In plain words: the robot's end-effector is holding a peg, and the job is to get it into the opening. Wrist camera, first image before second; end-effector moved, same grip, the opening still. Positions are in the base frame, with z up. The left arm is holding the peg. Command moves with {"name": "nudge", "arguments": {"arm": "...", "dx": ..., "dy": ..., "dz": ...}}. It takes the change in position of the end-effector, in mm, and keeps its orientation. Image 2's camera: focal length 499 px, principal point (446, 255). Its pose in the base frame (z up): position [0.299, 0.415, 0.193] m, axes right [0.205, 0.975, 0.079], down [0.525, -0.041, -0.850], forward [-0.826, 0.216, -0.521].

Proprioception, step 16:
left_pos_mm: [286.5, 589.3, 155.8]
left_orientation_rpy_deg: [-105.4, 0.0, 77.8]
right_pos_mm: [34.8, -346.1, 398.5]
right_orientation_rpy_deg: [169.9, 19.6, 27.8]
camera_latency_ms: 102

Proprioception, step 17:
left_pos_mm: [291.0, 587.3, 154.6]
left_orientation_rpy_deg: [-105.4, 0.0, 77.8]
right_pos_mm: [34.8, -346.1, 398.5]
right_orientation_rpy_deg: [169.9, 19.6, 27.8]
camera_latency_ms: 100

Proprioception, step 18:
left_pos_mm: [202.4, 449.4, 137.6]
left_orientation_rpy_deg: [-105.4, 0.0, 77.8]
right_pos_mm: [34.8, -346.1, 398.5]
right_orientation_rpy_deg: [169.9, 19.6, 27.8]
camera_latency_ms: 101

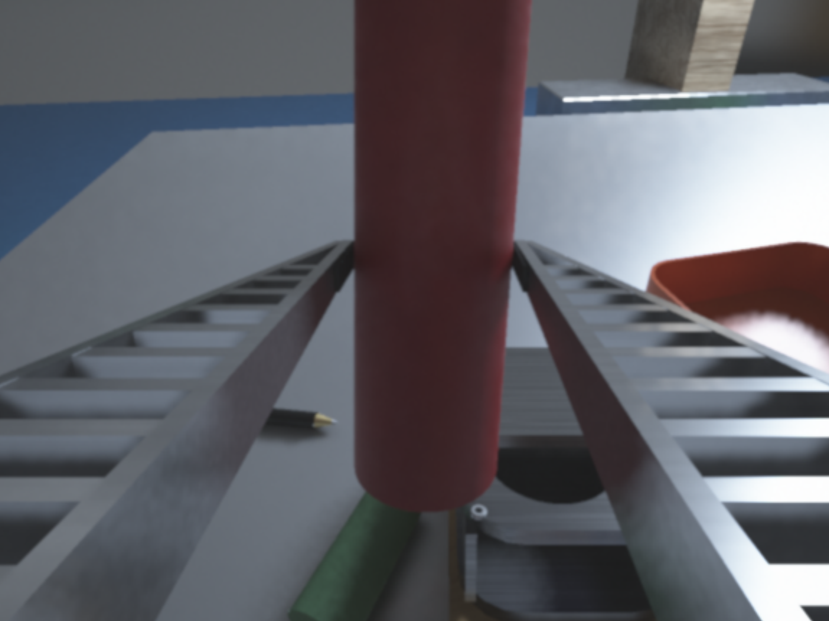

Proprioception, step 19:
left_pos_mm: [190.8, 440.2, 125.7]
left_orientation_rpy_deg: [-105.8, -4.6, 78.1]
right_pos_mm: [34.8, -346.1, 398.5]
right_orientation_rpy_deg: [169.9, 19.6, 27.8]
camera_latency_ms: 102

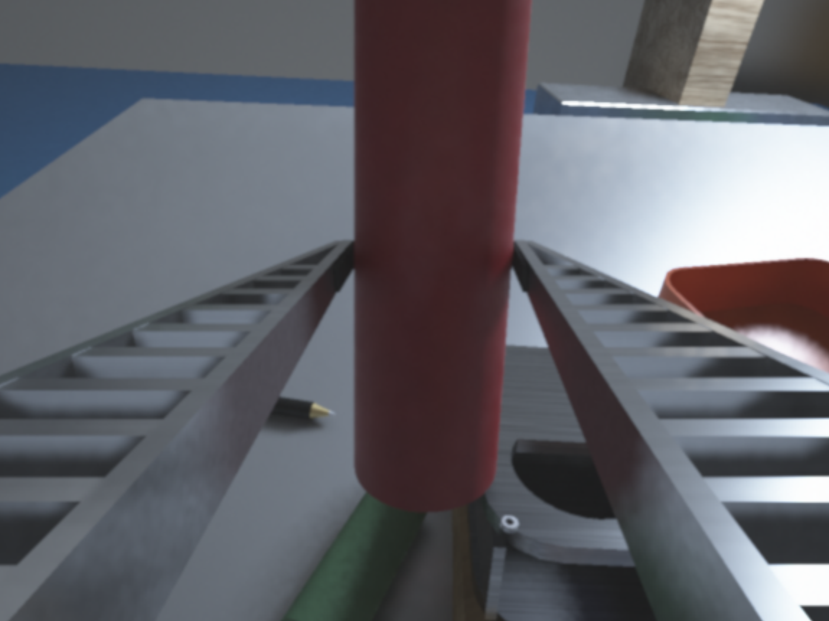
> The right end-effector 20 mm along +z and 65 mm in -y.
{"name": "nudge", "arguments": {"arm": "right", "dx": 0.0, "dy": -65.0, "dz": 20.0}}
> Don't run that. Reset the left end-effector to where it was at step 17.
{"name": "nudge", "arguments": {"arm": "left", "dx": 100.2, "dy": 147.1, "dz": 28.9}}
